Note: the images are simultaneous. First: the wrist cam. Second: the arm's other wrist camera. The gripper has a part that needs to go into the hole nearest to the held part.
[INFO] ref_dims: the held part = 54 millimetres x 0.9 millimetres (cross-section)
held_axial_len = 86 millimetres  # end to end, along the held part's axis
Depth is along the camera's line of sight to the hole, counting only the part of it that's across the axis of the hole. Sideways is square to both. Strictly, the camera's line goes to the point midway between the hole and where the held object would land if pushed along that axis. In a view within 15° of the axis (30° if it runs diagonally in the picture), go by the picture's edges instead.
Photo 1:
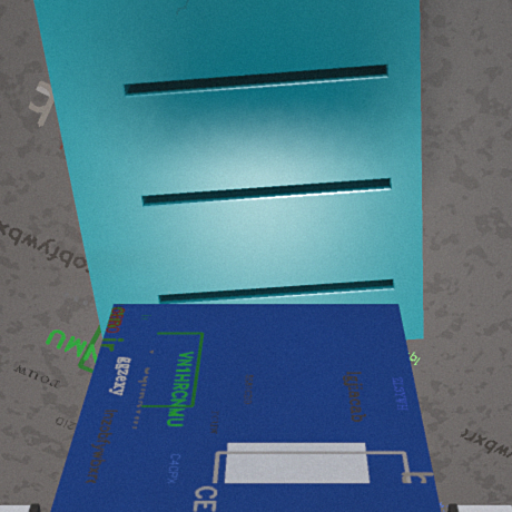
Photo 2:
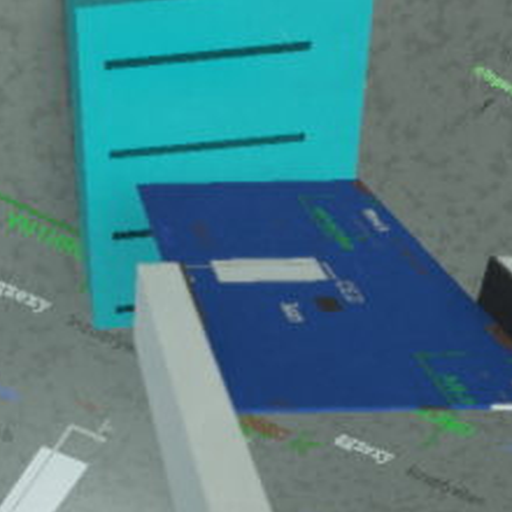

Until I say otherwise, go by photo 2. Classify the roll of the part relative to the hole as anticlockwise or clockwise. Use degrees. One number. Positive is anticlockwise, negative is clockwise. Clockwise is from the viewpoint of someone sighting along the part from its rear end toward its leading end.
-4.5

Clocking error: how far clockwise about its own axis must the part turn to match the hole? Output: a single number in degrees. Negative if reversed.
-4.5

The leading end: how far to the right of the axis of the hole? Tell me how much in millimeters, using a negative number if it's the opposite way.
4.1

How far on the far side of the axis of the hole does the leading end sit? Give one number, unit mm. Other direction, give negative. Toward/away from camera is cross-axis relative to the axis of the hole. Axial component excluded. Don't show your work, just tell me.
-3.7

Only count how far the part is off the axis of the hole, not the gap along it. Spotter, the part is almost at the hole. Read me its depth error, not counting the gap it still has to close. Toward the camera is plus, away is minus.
+3.7 mm

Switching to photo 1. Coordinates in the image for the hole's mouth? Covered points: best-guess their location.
(266, 192)

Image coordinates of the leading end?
(256, 305)

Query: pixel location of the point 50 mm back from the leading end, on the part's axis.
(246, 497)

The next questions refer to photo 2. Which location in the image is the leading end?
(247, 182)

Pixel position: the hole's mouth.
(206, 146)

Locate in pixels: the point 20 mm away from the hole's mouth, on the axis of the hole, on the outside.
(222, 173)

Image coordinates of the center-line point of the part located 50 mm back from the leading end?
(315, 288)

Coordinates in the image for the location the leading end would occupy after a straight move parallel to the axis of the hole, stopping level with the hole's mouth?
(213, 128)

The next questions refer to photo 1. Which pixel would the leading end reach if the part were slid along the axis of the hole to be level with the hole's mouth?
(260, 213)
